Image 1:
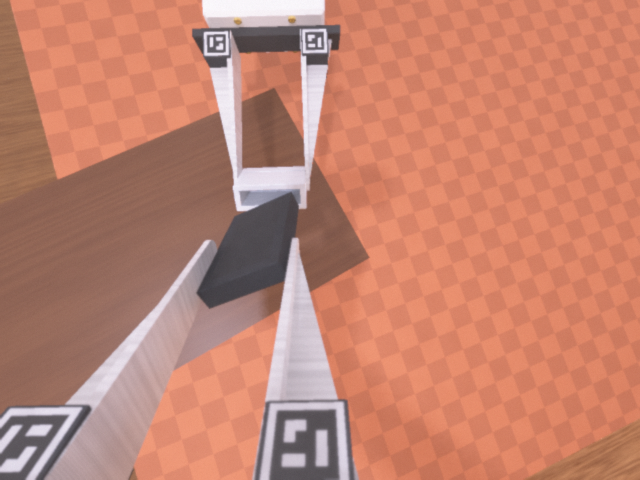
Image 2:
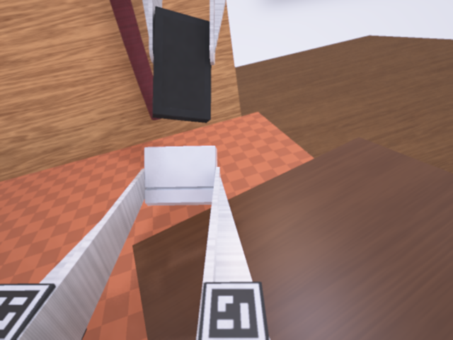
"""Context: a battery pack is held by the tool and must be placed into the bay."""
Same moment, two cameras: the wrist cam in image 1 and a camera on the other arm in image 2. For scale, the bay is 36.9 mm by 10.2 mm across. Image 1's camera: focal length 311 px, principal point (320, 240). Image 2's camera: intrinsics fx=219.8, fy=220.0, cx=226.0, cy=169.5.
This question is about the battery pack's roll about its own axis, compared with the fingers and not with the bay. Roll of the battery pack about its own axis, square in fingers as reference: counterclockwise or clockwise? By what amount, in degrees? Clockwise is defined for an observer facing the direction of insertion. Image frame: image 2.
23° counterclockwise
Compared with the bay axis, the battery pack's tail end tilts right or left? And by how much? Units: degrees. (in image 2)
1° right
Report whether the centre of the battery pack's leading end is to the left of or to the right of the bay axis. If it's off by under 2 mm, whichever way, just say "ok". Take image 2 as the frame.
ok
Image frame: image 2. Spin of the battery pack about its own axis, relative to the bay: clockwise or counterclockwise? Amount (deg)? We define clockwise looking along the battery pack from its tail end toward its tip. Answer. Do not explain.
23° counterclockwise
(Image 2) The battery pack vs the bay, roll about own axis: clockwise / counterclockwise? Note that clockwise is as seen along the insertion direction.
Counterclockwise
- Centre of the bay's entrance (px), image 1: (270, 197)
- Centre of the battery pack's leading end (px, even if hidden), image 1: (266, 210)
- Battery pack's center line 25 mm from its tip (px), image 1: (259, 232)
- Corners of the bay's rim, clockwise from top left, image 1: (238, 191), (299, 188), (300, 204), (241, 206)
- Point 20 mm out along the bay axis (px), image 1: (266, 211)
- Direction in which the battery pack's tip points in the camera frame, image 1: [-0.01, -0.51, 0.86]
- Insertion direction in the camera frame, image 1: [-0.03, -0.51, 0.86]
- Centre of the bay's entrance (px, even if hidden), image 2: (182, 148)
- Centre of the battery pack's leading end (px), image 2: (182, 119)
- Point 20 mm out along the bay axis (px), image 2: (182, 117)
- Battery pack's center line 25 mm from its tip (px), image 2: (182, 80)
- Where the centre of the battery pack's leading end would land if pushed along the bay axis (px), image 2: (182, 148)
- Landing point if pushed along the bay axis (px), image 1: (270, 197)
